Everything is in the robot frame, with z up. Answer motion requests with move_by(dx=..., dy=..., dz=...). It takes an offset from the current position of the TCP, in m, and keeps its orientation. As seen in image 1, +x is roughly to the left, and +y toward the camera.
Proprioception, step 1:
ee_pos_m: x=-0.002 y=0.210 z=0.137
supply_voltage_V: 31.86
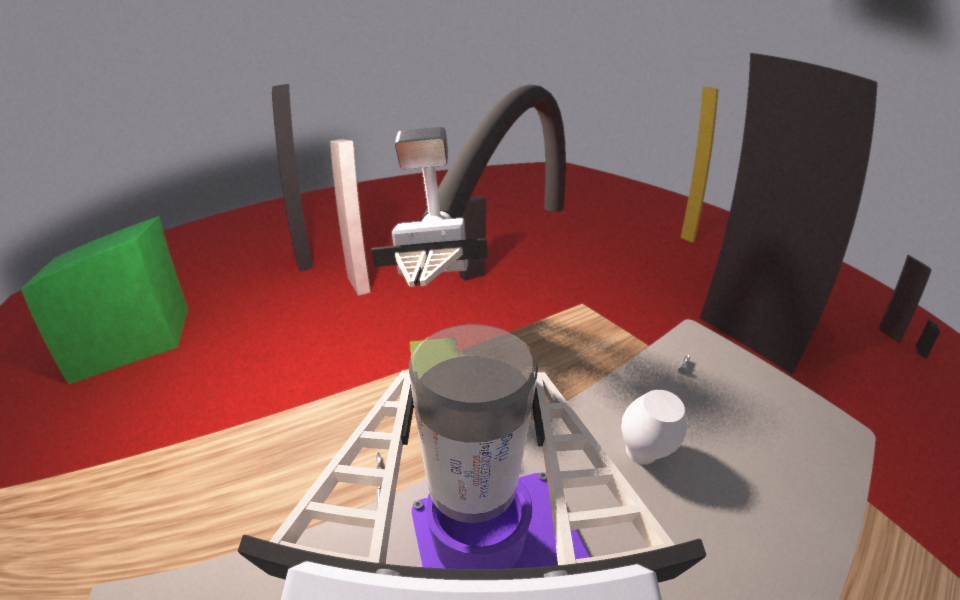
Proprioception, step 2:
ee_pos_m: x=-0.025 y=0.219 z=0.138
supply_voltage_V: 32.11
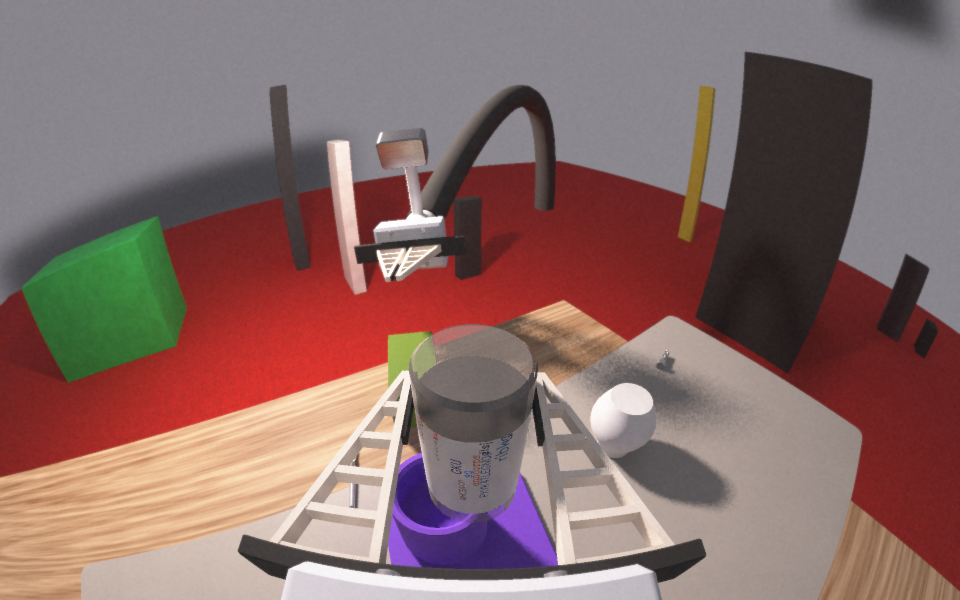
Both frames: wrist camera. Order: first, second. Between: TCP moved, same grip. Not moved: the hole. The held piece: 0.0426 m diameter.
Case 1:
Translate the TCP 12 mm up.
move_by(dx=0.000, dy=0.000, dz=0.012)
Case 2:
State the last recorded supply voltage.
32.11 V
